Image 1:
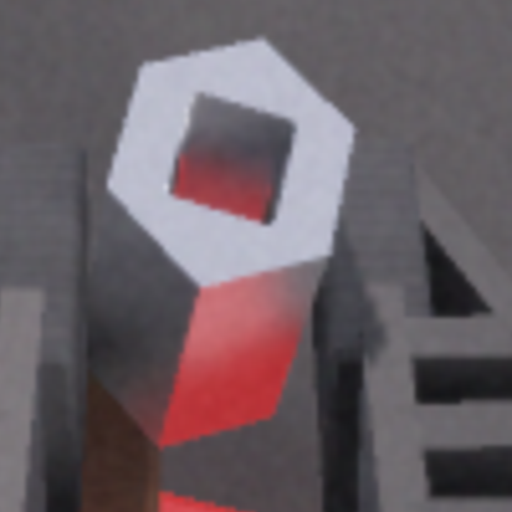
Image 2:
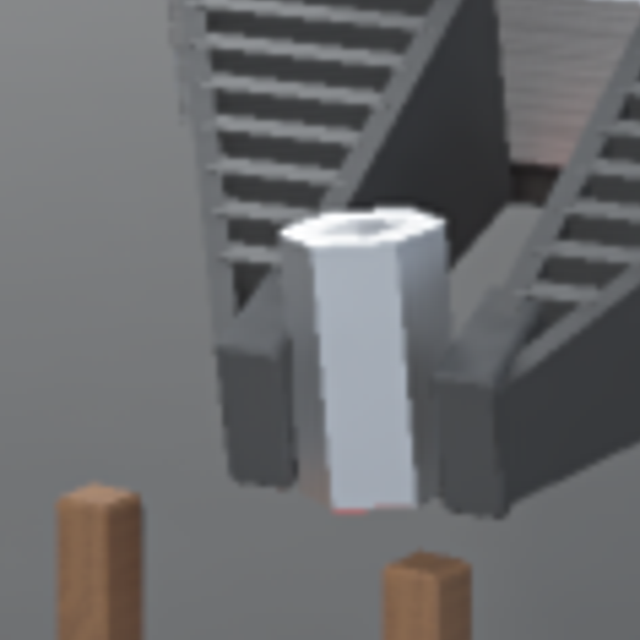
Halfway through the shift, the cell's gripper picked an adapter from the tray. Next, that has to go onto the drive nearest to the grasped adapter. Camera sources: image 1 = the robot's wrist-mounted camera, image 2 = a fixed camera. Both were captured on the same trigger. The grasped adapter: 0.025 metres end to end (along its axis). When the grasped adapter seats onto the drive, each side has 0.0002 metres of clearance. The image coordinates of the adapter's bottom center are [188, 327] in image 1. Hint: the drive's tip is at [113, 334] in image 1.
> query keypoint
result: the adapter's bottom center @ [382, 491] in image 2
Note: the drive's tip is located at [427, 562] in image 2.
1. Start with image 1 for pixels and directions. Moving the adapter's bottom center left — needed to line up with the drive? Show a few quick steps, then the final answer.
Bottom at [188, 327], drive at [113, 334]
Gap along the axis ≈ 5.8 mm
Pushed straight on, it lands at [187, 362]
Its miss has a component of 74.2 px right
Scale that way ≈ 14.07 px/mm
Offset = 74.2 / 14.07 = 5.3 mm
So: Yes
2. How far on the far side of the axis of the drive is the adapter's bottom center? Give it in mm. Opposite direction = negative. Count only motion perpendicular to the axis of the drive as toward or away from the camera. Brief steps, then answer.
Image 1: bottom at [188, 327], drive at [113, 334]
Image 2: bottom at [382, 491], drive at [427, 562]
Let g be the gap along the axis, d the offset away from image 1's camera, and s the offset to the right in image 1
s ≈ 5.3 mm
In image 1 it looks 0.2 mm out along the axis: 0.37 g + 0.93 d - 0.04 s = 0.2
In image 2 it looks 6.6 mm out along the axis: 0.95 g - 0.29 d + 0.11 s = 6.6
Solving: g = 5.8 mm, d = -1.9 mm
So: -1.9
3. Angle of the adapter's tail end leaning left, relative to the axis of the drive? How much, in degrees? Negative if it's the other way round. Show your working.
Bottom at [188, 327]
20 mm back along its center line: [222, 197]
If it were straight, that would be at [193, 192]
The difference has a component of 28.6 px right
At about 15.99 px/mm, that's 28.6 / 15.99 = 1.8 mm
Its tail end leans asin(1.8 / 20) = 5° that way, so its bottom points left
So: -5
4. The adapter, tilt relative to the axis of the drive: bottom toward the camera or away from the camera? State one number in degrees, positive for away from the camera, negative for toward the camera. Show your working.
If it were straight, the adapter would be seen about 22° from end-on
It's seen about 22° from end-on
Its tail end leans 22 - 22 = 0°
So: 0
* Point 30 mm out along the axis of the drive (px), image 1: [109, 130]
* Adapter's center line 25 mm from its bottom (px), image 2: [361, 232]
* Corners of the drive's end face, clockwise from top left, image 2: [388, 564], [419, 550], [465, 559], [435, 574]
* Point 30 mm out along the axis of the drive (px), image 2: [428, 253]
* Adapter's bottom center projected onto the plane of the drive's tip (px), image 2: [382, 550]
